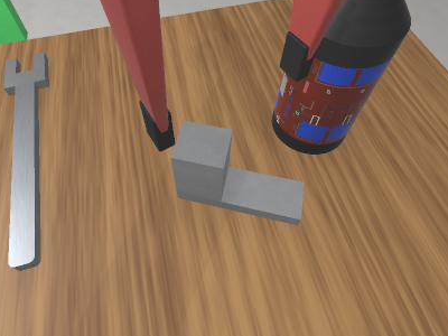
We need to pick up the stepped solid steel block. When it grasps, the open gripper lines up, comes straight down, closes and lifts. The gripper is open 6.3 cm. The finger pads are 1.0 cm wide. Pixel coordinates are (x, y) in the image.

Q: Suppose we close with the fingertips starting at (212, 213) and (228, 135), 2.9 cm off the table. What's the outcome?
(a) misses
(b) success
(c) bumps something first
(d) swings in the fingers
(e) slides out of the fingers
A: b
